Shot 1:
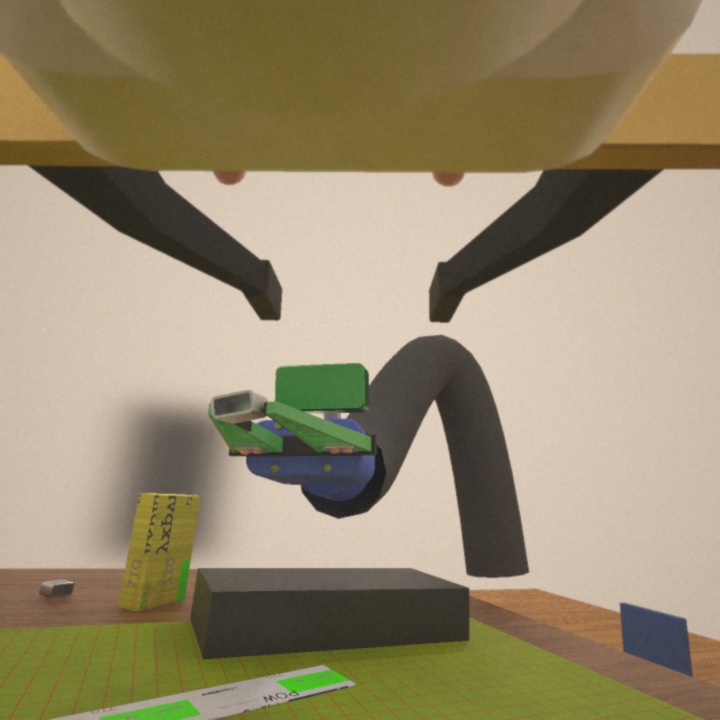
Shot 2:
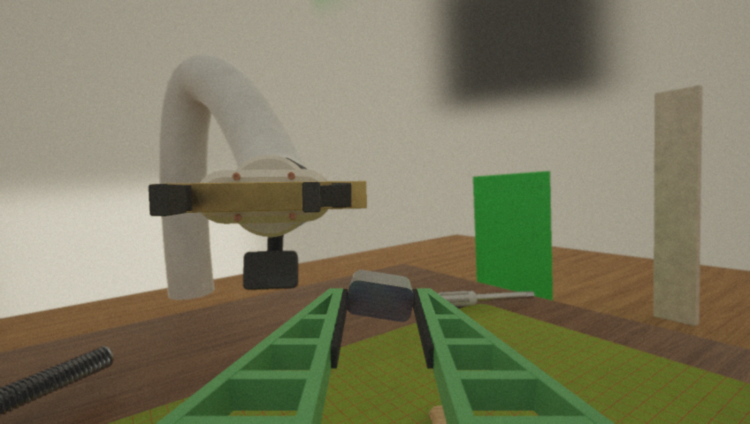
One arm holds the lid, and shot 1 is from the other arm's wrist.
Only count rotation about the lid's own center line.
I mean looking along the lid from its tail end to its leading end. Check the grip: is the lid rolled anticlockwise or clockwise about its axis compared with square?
Clockwise
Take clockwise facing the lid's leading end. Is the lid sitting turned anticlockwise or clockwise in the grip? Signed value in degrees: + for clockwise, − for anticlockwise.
-9
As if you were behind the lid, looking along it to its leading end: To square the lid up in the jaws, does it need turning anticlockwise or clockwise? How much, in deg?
Anticlockwise, 9 degrees
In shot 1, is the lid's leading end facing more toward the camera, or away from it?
Toward
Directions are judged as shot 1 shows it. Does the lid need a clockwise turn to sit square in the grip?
Yes
